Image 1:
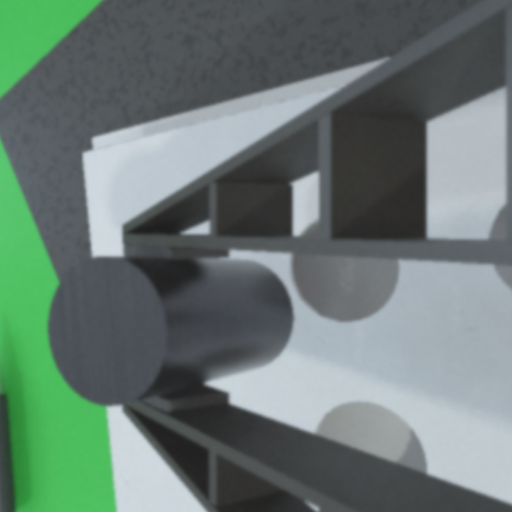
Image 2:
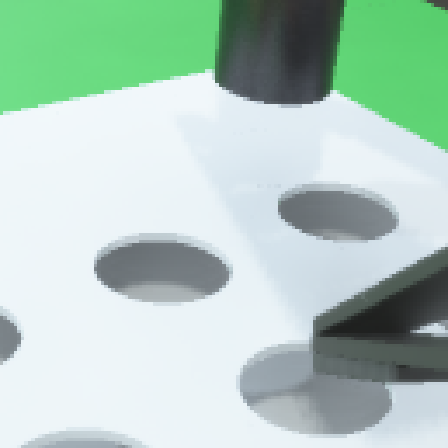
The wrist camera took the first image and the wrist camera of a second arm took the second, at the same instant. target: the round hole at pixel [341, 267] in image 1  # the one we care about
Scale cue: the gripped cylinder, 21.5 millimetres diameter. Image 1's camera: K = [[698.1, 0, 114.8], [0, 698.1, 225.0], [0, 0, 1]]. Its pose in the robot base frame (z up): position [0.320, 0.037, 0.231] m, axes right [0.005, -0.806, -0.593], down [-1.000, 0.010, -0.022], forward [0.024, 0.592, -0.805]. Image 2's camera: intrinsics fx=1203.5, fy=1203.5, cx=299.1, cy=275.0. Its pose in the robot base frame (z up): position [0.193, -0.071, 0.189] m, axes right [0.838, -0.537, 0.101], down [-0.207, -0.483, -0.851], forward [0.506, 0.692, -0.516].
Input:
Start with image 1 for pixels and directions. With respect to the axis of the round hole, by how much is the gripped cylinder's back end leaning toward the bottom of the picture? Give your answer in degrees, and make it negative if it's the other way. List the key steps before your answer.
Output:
Leading end at (241, 314)
30 mm back along its center line: (157, 324)
If it were straight, that would be at (157, 329)
The difference has a component of 5.2 px toward the top of the picture
At about 6.3 px/mm, that's 5.2 / 6.3 = 0.8 mm
Its back end leans asin(0.8 / 30) = 2° that way, so its leading end points toward the bottom of the picture
Final answer: -2

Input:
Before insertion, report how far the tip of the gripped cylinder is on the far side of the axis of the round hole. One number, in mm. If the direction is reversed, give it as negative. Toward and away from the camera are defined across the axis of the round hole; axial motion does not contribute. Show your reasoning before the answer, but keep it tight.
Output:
Image 1: leading end at (241, 314), round hole at (341, 267)
Image 2: leading end at (273, 81), round hole at (338, 210)
Let g be the gap along the axis, d the offset away from image 1's camera, and s the offset downward in image 1
s ≈ 6.7 mm
In image 1 it looks 19.5 mm out along the axis: 0.32 g + 0.95 d - 0.07 s = 19.5
In image 2 it looks 21.5 mm out along the axis: 0.88 g + 0.31 d - 0.34 s = 21.5
Solving: g = 22.3 mm, d = 13.5 mm
Final answer: 13.5

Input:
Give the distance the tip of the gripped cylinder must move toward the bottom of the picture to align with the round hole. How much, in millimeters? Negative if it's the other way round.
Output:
-6.7
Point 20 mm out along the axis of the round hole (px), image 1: (306, 269)
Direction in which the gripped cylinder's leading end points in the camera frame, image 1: [0.59, 0.05, 0.80]
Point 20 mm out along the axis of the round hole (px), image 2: (351, 111)
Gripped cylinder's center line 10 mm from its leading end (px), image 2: (279, 28)
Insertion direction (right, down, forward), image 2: [-0.10, 0.85, 0.52]
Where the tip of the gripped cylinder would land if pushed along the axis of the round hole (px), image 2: (263, 190)
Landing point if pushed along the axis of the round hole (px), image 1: (285, 306)
